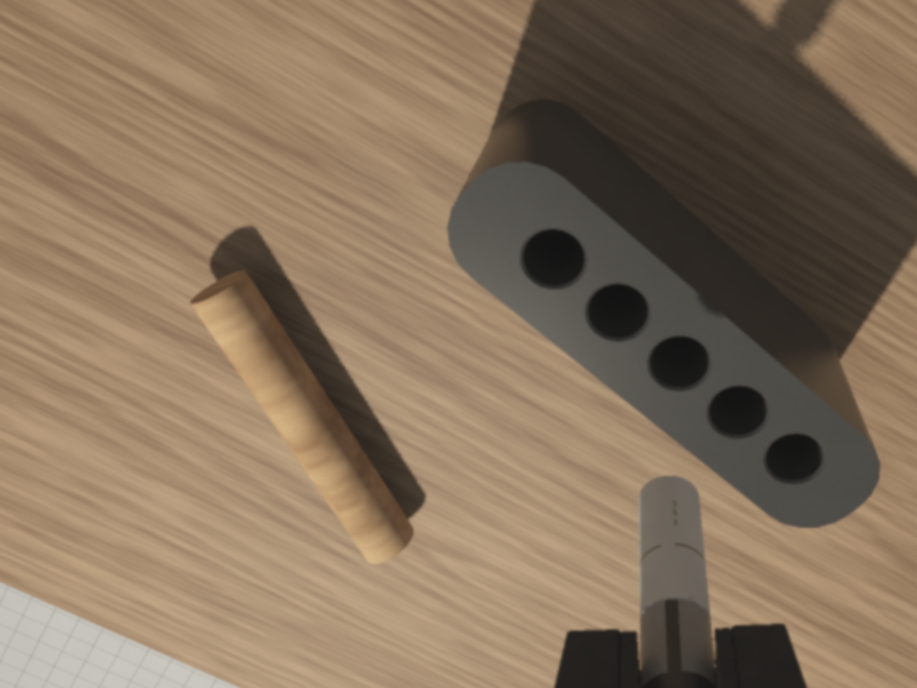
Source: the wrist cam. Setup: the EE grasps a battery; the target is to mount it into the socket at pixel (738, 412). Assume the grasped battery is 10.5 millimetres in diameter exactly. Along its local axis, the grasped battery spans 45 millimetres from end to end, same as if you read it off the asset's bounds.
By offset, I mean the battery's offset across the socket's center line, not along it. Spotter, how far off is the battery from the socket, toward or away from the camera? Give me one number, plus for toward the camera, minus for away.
+3.4 mm
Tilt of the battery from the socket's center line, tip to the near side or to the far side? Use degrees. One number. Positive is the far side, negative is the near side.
-5
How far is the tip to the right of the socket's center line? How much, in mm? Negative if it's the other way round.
-14.7
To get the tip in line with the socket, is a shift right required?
yes
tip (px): (668, 497)
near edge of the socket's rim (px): (736, 387)
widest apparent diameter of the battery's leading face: 58 px
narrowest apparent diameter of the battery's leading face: 44 px
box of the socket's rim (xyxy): [709, 387, 767, 436]
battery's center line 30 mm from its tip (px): (676, 645)
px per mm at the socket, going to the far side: 4.2
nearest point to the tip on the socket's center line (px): (755, 504)
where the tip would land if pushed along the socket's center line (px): (664, 405)
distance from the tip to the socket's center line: 15.1 mm
